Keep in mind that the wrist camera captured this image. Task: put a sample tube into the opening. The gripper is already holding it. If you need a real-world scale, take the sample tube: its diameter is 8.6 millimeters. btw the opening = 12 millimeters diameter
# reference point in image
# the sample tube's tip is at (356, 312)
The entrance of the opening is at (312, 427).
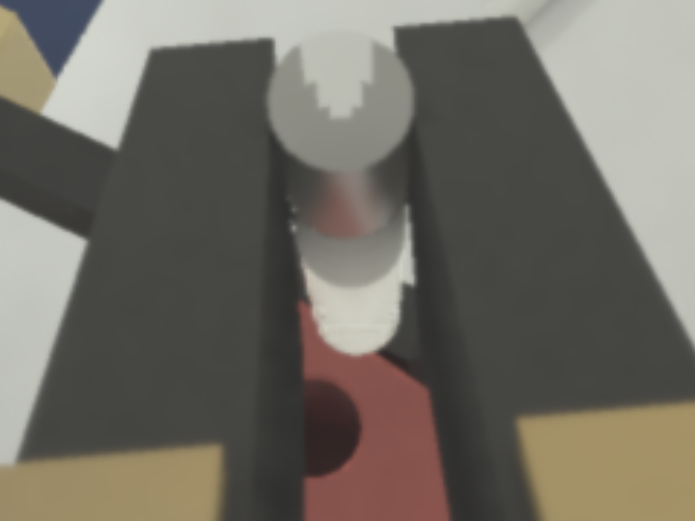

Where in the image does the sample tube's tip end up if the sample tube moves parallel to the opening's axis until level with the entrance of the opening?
(367, 392)
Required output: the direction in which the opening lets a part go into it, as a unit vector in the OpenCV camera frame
[0.04, 0.38, 0.93]
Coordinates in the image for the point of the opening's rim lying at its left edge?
(263, 427)
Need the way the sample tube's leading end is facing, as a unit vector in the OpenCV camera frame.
[0.03, 0.32, 0.95]
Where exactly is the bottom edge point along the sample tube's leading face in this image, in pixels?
(357, 351)
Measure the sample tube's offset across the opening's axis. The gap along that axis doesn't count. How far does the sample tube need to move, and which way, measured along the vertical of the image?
4.2 mm toward the bottom
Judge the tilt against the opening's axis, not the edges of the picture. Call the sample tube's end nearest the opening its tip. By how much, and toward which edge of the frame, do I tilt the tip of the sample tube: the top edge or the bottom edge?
3° toward the bottom edge
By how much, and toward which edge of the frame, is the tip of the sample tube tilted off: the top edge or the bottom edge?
3° toward the top edge
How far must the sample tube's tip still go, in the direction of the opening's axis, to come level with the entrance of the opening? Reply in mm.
Unclear from nearly end-on: about 40 to 65 mm. A side view would settle it.
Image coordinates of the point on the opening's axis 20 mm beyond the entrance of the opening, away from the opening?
(303, 399)
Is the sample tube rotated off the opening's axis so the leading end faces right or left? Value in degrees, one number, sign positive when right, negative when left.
-1
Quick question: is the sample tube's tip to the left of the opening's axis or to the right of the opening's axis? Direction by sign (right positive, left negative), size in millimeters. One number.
+6.8
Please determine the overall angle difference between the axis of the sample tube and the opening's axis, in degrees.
4
